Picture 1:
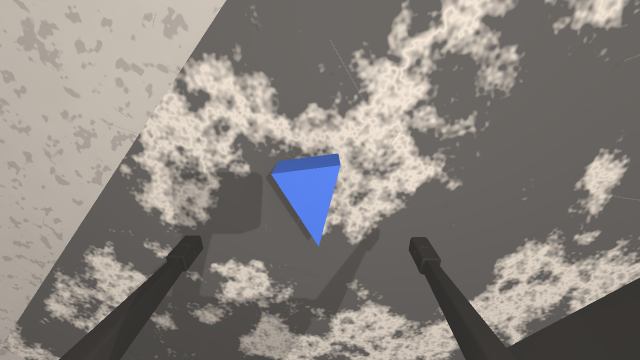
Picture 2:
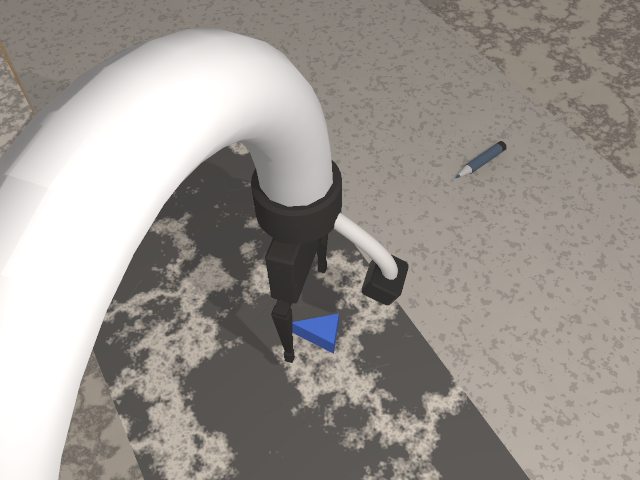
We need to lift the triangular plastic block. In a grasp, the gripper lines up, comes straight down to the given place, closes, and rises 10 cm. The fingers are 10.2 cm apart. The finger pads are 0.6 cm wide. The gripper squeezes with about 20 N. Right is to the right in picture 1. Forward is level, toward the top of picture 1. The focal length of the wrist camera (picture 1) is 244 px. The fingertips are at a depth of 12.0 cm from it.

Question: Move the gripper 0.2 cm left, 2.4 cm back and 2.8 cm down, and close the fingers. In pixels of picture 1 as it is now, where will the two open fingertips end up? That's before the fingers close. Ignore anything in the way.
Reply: [227, 246] and [387, 247]

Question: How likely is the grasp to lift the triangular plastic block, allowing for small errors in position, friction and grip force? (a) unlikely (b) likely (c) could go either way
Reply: a
